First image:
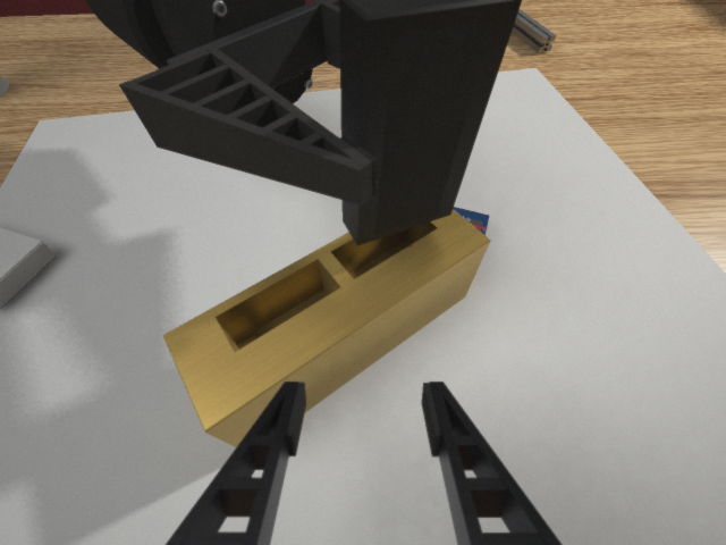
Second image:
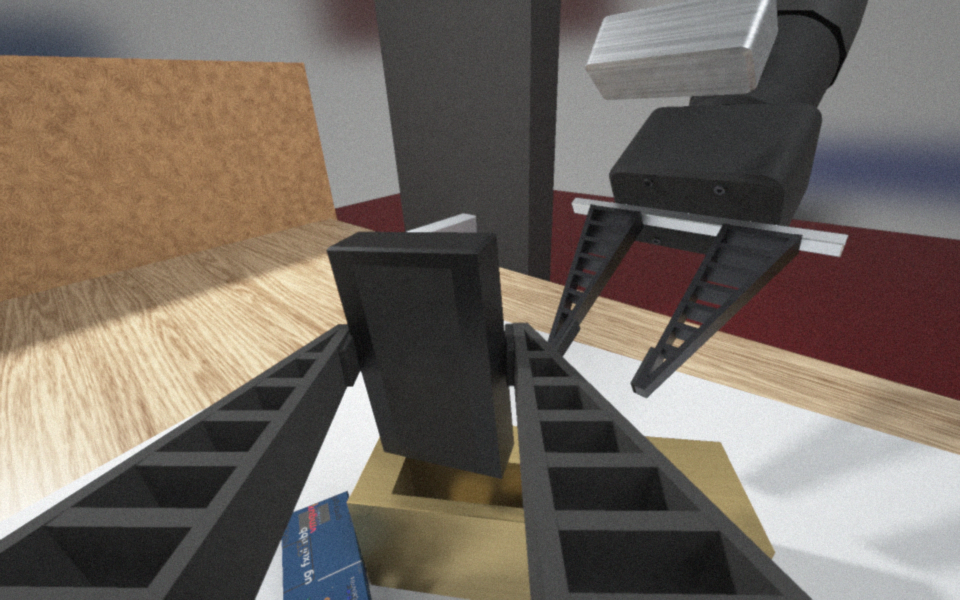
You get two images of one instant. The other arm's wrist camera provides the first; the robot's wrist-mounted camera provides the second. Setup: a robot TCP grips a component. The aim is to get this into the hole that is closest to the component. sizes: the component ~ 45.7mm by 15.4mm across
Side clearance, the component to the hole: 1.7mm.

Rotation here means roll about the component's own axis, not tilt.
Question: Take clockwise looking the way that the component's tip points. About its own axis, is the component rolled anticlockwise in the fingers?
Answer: No
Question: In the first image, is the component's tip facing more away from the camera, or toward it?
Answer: Away
